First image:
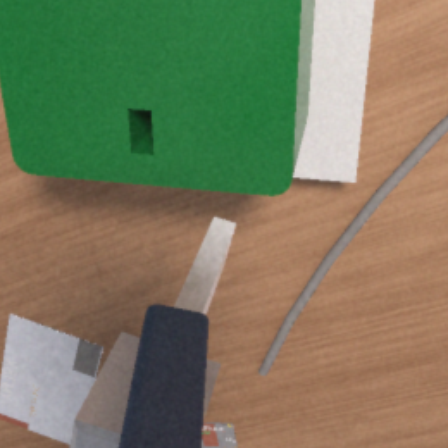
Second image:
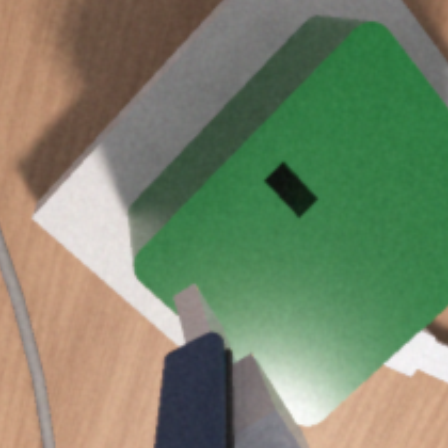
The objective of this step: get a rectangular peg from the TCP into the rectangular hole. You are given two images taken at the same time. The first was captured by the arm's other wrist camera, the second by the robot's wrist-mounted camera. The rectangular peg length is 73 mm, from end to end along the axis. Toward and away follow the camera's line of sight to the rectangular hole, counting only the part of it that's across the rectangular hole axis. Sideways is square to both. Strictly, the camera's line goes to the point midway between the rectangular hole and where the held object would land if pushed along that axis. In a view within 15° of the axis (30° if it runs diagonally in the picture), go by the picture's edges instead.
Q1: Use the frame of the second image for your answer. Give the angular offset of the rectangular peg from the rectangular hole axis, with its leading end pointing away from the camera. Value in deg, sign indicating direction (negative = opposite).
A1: -1
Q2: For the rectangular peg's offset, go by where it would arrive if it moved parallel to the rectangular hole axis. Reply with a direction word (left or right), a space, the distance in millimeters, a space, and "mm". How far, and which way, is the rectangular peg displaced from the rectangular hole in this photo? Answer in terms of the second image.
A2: left 35.2 mm
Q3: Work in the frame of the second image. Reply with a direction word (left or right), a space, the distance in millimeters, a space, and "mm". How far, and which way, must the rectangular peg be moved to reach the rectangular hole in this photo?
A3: right 35.2 mm
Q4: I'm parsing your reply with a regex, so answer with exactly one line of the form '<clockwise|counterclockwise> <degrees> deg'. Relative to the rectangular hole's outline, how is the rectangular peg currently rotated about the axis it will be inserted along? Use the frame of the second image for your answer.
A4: clockwise 14 deg
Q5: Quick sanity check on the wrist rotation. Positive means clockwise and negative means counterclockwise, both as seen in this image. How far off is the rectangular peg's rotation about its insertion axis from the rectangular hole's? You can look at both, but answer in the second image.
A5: 14°
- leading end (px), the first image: (219, 241)
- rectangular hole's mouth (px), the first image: (141, 132)
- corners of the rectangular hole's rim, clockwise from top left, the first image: (127, 108), (151, 110), (153, 155), (131, 153)
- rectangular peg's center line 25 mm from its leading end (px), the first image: (195, 299)
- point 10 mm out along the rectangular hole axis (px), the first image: (130, 144)
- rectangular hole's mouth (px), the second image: (291, 190)
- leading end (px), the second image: (198, 312)
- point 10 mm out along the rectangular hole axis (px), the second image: (299, 198)
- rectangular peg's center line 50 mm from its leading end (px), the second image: (231, 415)
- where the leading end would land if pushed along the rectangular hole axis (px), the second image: (181, 255)
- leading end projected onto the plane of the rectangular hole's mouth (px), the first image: (248, 167)
